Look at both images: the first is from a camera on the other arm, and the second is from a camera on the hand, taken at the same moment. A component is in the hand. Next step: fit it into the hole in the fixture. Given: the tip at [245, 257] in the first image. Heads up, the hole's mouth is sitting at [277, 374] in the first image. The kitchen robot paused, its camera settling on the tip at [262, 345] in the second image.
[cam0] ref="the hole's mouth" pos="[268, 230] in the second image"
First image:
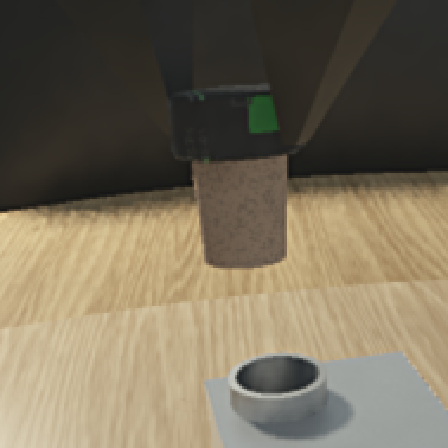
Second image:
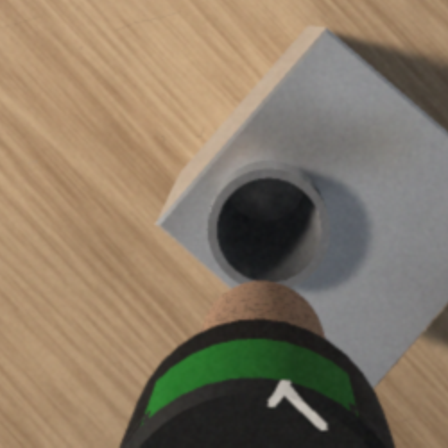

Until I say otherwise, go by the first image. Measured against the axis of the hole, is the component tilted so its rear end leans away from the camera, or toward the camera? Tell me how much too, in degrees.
Away, 4°
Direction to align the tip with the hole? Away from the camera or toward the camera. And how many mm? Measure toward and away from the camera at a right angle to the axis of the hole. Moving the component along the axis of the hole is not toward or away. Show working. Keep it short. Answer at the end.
The first image: tip at [245, 257], hole at [277, 374]
The second image: tip at [262, 345], hole at [268, 230]
Let g be the gap along the axis, d the offset away from the first image's camera, and s the offset to the right in the first image
s ≈ -5.8 mm
In the first image it looks 30.4 mm out along the axis: 0.89 g + 0.46 d + 0.01 s = 30.4
In the second image it looks 17.9 mm out along the axis: 0.32 g - 0.76 d - 0.56 s = 17.9
Solving: g = 36.3 mm, d = -4.0 mm
Answer: Away, 4.0 mm
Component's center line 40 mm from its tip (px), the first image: [235, 102]
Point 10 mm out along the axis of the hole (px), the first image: [274, 341]
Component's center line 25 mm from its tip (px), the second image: [259, 438]
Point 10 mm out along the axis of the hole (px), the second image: [270, 246]
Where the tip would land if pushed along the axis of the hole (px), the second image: [260, 259]
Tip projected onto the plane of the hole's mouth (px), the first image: [256, 382]
